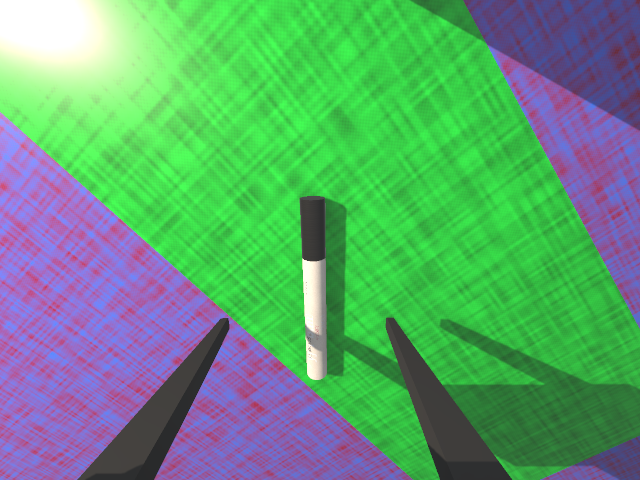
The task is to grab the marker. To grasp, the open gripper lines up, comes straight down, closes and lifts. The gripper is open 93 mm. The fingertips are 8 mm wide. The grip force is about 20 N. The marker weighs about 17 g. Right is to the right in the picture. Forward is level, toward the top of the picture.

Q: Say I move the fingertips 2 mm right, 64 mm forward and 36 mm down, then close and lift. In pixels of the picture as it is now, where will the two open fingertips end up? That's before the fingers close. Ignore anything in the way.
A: (239, 203) and (384, 202)

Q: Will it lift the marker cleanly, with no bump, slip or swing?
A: Yes

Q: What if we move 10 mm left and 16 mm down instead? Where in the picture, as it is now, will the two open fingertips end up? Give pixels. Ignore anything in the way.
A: (221, 307) and (364, 306)

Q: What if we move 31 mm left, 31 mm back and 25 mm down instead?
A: (202, 337) and (331, 336)

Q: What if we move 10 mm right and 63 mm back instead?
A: (254, 402) and (393, 401)

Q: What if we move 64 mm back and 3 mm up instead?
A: (238, 406) and (379, 405)

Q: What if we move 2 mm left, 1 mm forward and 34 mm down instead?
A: (241, 291) and (371, 290)

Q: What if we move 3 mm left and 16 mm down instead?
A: (233, 307) and (375, 306)
